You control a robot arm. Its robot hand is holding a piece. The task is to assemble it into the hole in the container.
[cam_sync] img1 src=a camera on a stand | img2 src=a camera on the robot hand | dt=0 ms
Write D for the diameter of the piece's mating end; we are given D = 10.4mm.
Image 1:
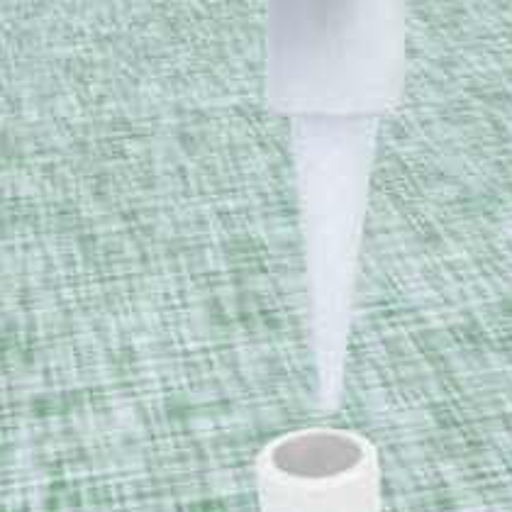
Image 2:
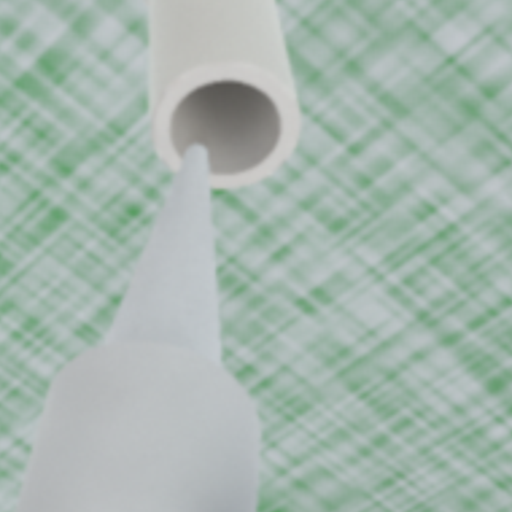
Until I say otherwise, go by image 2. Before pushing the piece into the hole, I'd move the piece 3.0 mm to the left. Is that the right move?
Not yet. That move goes the wrong way. Swing the piece's tail end 7° to the right, pivoting on its tip. Shift the piece 3.0 mm to the right. Then slide it straight in.
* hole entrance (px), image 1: (316, 455)
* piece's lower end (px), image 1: (329, 408)
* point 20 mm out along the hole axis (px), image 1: (307, 305)
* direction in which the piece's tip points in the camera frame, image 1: [0.00, 0.89, 0.46]
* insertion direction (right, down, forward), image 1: [0.07, 0.83, 0.55]
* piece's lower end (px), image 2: (196, 153)
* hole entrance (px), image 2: (224, 128)
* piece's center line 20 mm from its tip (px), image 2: (175, 277)
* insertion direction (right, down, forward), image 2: [0.11, -0.52, 0.85]
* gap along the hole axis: 5.1 mm
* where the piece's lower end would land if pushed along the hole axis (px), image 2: (195, 127)
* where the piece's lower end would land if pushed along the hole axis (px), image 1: (331, 444)
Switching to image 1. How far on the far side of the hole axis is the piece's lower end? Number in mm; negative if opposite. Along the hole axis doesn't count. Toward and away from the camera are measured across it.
2.3
